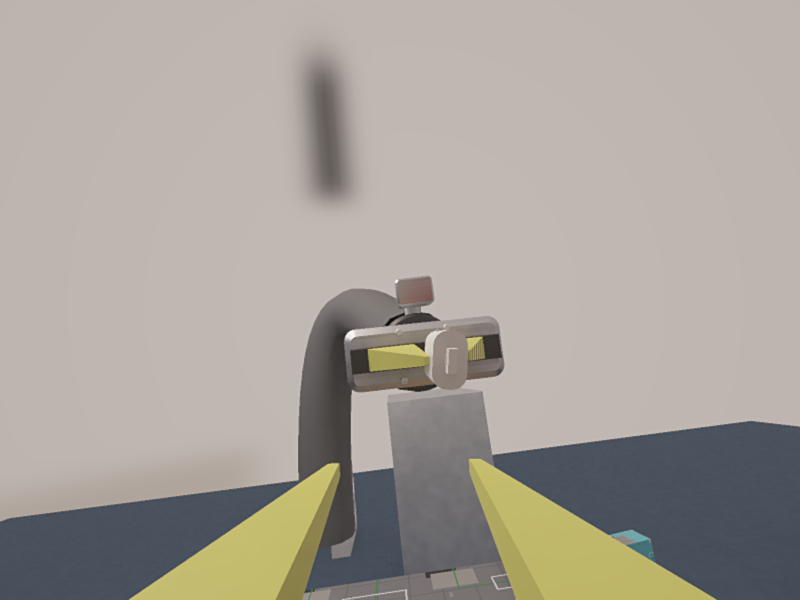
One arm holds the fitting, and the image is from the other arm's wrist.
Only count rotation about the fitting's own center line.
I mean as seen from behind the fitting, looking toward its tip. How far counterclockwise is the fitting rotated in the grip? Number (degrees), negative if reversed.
9
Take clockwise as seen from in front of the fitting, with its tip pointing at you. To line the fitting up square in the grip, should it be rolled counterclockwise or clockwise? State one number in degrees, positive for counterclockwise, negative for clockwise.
9
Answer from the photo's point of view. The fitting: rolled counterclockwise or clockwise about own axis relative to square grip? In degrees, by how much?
Clockwise, 9 degrees
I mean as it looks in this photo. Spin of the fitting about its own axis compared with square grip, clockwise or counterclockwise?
Clockwise
